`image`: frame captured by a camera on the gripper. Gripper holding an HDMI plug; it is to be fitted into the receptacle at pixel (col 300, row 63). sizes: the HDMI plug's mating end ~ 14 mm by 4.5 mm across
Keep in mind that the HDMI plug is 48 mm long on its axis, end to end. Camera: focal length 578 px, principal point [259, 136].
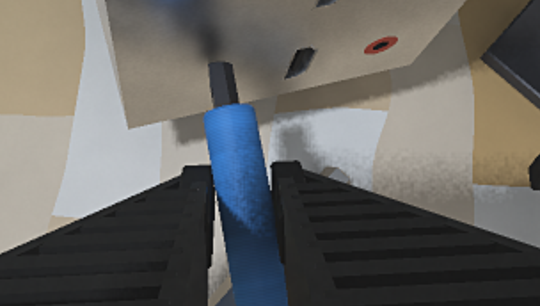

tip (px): [220, 73]
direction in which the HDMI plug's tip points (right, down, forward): [-0.19, -0.96, 0.20]
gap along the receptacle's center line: 3.3 mm
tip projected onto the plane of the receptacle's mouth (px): [215, 58]
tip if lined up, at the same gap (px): [304, 76]
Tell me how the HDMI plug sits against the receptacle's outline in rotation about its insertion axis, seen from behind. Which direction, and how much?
Counterclockwise, 7 degrees
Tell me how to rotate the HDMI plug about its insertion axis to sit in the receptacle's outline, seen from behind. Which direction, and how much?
Clockwise, 7 degrees
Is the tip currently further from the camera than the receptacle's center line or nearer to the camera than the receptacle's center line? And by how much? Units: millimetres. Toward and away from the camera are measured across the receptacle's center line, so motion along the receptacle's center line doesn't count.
nearer, 16.6 mm
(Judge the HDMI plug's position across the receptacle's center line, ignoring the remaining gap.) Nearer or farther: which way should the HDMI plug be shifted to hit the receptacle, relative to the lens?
Farther
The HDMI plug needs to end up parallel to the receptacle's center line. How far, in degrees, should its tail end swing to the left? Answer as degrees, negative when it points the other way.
-7
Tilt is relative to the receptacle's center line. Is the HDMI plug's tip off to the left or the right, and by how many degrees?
The right, 7°
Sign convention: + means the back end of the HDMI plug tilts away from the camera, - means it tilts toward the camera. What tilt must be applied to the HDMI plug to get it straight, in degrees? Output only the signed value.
-4
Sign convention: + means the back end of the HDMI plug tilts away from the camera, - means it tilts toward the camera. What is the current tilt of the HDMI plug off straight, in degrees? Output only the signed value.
+4
